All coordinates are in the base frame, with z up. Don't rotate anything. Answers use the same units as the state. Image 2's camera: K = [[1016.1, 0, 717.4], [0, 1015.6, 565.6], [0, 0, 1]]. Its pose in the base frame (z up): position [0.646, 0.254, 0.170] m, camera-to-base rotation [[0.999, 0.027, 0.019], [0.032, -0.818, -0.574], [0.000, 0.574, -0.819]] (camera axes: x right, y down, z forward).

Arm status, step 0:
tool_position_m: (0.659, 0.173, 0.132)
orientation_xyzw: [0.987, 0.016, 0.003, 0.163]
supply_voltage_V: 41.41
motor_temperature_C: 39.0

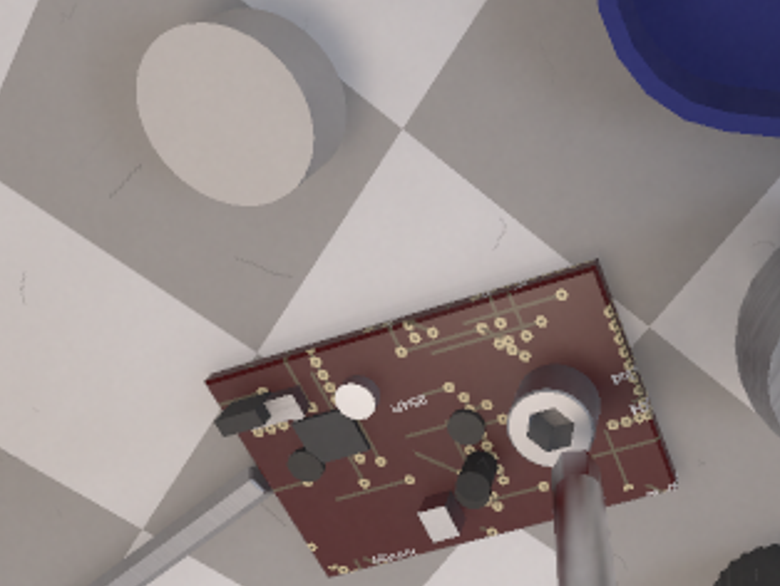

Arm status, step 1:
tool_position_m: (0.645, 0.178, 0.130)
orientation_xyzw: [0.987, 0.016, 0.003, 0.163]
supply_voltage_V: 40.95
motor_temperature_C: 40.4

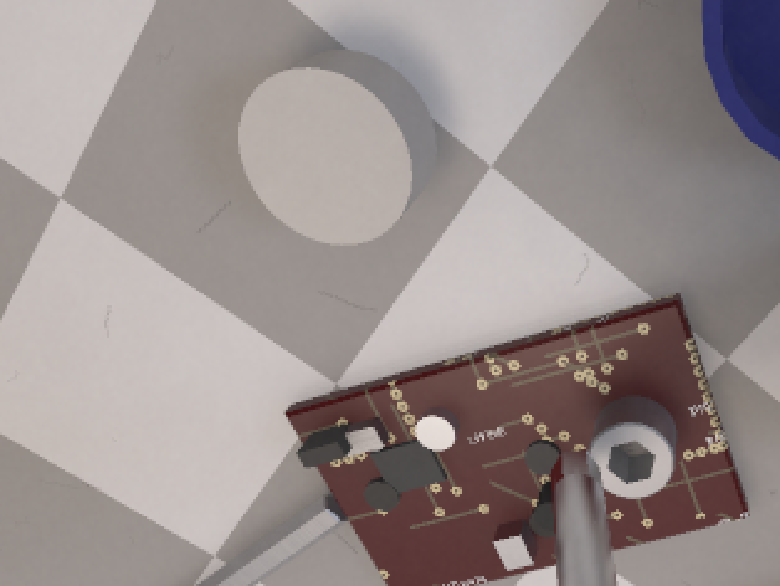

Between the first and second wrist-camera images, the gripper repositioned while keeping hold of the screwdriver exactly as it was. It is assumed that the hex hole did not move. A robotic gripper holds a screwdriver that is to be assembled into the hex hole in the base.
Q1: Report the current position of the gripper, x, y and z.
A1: (0.645, 0.178, 0.130)
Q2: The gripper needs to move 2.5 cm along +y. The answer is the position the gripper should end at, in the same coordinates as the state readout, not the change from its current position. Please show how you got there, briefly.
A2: Now at (0.645, 0.178, 0.130)
Move by (0.000, 0.025, 0.000)
x: 0.645 + 0.000 = 0.645
y: 0.178 + 0.025 = 0.203
z: 0.130 + 0.000 = 0.130
So: (0.645, 0.203, 0.130)
